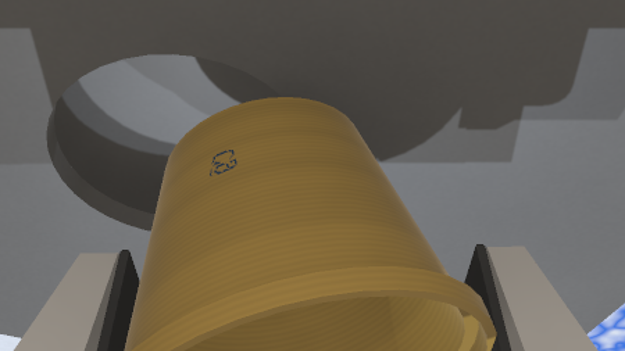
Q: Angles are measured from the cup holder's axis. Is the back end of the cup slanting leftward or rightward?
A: It slants rightward.

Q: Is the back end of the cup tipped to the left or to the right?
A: right

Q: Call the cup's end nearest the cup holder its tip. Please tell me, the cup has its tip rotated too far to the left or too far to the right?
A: Too far to the left.

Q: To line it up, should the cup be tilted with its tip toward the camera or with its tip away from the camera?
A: Tilt it 2° with its tip away from the camera.

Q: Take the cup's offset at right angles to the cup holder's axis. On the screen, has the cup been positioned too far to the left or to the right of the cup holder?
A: It has been positioned too far to the right.

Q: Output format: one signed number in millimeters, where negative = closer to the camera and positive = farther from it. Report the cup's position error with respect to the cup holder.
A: -3.0

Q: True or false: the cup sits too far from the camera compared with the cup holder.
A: False

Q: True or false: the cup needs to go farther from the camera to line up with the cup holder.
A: True
